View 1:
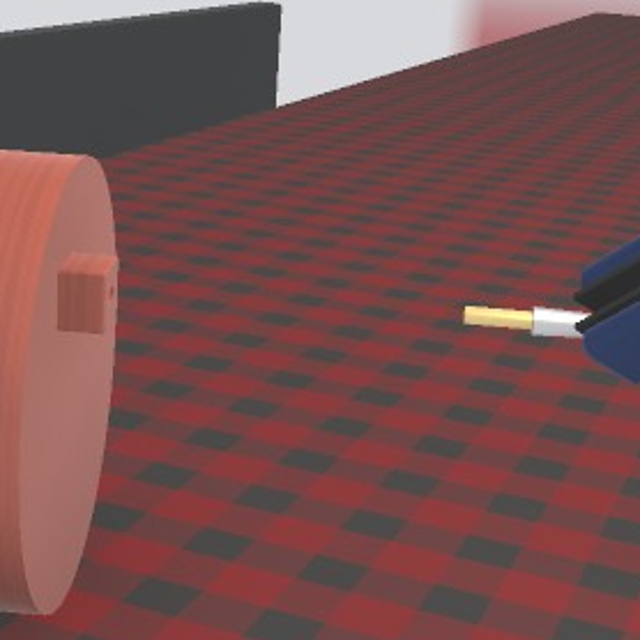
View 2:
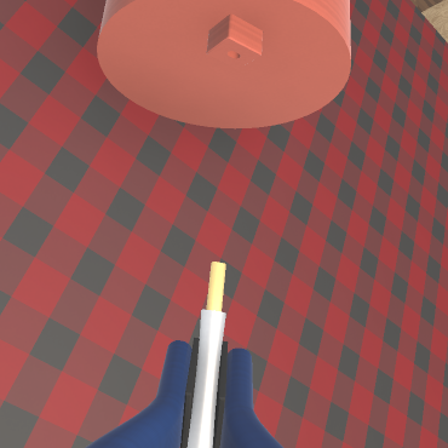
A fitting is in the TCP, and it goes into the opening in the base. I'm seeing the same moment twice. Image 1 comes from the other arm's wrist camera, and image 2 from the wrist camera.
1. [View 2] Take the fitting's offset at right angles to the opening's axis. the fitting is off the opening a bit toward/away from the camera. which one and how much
toward, 1.3 mm
